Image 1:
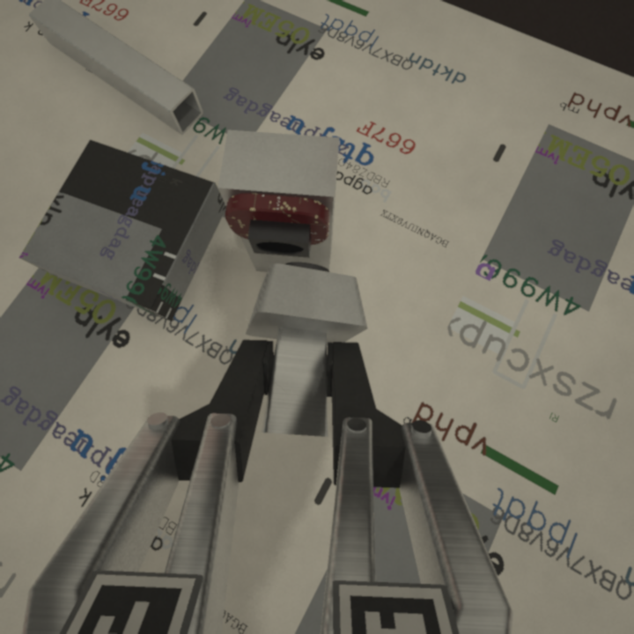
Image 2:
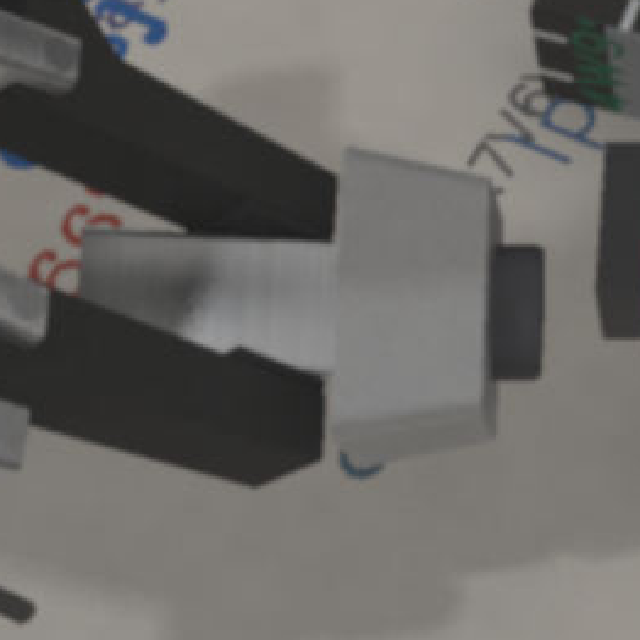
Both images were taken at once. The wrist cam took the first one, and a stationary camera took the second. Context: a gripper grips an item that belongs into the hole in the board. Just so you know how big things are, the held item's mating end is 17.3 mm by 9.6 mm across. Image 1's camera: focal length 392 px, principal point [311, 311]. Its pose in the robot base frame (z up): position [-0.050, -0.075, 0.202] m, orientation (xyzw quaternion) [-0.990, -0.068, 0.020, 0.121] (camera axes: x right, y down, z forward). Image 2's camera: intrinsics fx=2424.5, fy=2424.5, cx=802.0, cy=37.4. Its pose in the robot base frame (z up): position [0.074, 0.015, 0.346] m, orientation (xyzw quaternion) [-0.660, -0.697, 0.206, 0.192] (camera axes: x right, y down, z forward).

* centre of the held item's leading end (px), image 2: [542, 312]
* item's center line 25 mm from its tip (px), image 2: [343, 311]

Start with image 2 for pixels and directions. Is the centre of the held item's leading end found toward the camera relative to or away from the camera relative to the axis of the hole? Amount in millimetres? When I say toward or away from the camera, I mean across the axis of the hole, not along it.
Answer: 6 mm toward

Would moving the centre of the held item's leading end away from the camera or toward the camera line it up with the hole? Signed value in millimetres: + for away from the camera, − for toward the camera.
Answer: 6

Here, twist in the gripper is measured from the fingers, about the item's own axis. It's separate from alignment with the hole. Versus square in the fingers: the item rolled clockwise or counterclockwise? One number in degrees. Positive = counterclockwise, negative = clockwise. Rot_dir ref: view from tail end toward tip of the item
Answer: -16
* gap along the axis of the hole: 7 mm
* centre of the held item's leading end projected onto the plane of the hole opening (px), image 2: [598, 313]
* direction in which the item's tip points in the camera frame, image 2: [1.00, 0.01, 0.05]
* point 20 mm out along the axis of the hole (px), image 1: [273, 300]
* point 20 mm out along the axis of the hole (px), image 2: [449, 238]

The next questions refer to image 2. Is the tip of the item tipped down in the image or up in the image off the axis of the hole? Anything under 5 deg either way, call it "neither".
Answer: neither

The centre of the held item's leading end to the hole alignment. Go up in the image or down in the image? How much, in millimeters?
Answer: 9 mm up

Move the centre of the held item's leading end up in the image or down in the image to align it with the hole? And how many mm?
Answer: 9 mm up

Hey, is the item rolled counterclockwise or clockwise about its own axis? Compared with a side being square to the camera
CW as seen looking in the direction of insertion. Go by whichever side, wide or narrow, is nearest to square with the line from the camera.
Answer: counterclockwise
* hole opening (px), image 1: [279, 248]

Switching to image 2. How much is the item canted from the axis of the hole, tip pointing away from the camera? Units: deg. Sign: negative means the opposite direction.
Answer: 4

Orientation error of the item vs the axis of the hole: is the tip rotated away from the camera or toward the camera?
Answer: away
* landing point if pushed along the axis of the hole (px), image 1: [309, 249]
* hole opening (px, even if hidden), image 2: [603, 240]

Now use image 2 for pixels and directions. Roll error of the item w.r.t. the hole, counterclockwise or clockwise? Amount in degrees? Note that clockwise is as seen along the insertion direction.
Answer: 16 deg clockwise
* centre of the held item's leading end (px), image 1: [307, 268]
